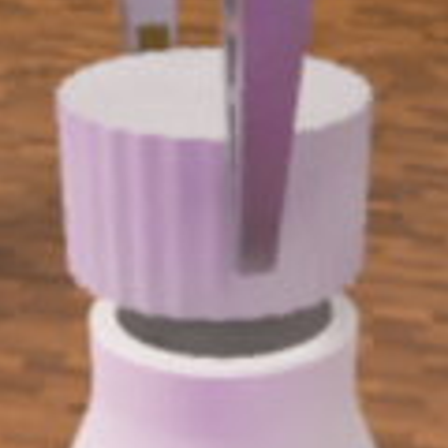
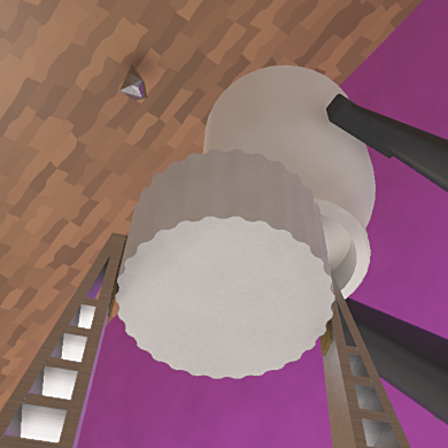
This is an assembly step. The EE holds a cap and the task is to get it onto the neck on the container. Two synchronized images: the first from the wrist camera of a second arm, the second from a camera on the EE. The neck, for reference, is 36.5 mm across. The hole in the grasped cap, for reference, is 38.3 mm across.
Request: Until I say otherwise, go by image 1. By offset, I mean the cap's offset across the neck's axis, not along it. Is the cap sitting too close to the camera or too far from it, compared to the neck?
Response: Too far
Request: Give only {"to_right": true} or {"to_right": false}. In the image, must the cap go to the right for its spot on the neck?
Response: {"to_right": true}
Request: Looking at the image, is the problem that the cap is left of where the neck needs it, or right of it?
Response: It's left of it.
